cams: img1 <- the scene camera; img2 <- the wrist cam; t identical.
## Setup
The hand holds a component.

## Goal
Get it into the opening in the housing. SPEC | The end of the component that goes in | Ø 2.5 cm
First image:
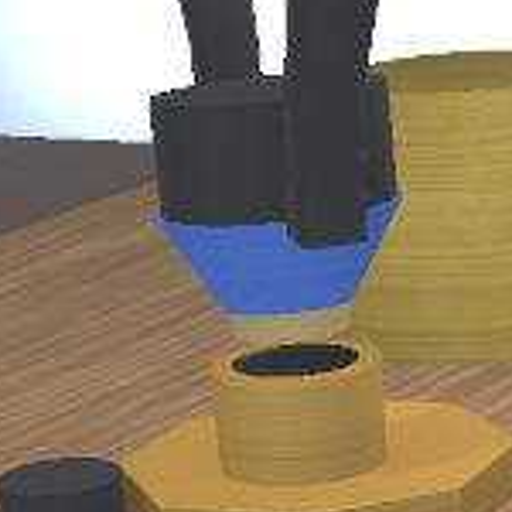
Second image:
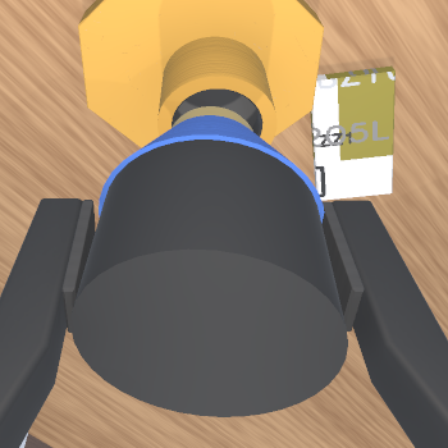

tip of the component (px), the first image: [291, 331]
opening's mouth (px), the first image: [295, 360]
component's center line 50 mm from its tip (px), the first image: [268, 94]
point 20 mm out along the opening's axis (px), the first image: [287, 267]
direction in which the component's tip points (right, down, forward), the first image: [0.08, 0.96, 0.28]
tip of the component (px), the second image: [212, 139]
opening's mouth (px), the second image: [217, 126]
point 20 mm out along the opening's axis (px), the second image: [220, 179]
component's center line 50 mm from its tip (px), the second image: [206, 335]
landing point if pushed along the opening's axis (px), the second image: [211, 125]
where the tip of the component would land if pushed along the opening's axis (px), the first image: [294, 358]
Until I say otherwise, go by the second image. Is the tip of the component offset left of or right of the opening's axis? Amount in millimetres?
left, 1.7 mm
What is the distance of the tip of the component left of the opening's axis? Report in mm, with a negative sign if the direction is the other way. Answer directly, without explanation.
1.7
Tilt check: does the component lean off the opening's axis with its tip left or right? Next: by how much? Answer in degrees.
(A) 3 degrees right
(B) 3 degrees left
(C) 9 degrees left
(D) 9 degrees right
A
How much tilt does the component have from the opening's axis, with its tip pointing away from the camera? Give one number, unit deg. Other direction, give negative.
0
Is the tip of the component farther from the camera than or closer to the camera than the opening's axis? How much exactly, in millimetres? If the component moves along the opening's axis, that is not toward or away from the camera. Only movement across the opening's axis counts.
closer, 0.4 mm
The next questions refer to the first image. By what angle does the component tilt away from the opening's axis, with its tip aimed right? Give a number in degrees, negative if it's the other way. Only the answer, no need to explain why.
1
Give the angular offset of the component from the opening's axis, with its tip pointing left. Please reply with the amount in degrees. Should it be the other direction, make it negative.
-1
